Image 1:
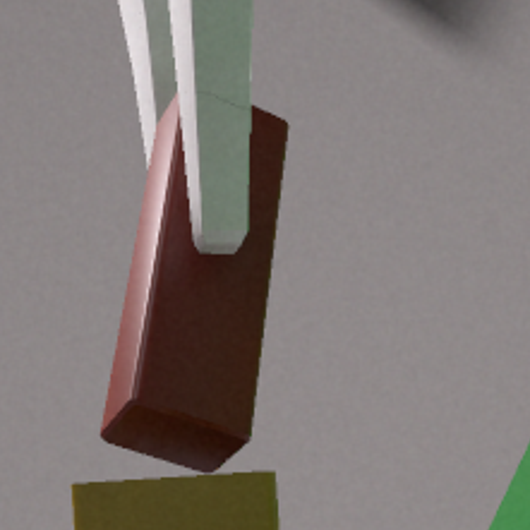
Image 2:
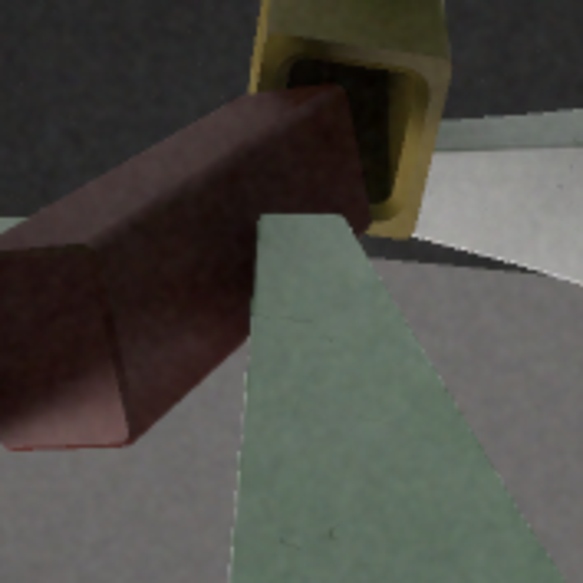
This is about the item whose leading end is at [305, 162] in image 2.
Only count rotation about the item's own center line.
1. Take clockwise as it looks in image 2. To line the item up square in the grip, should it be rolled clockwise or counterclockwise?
clockwise
